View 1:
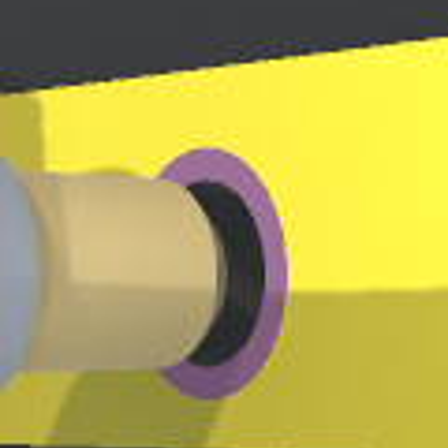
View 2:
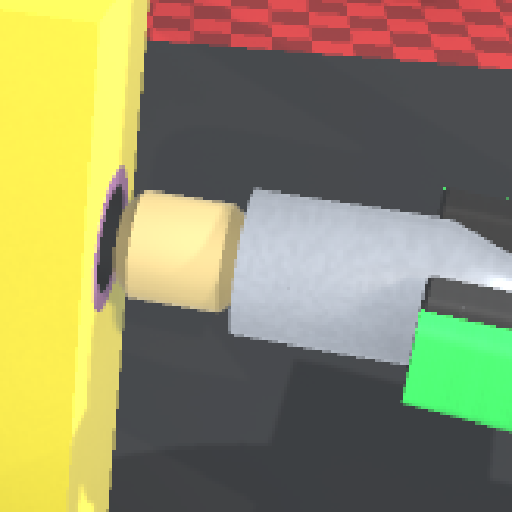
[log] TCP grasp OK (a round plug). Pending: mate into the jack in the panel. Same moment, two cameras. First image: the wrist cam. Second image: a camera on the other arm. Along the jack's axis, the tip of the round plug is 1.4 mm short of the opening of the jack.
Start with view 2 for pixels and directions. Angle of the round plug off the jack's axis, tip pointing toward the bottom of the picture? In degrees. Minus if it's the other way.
0
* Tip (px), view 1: [185, 273]
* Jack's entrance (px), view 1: [206, 273]
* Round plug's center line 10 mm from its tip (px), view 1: [28, 271]
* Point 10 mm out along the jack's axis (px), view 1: [52, 271]
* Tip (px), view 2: [122, 241]
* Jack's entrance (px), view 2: [110, 239]
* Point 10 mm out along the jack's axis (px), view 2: [196, 253]
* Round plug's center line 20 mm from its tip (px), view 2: [297, 270]
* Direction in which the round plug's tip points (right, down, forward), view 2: [-0.95, -0.15, 0.28]
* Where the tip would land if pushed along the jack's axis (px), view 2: [110, 239]
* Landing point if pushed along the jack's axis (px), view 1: [206, 273]
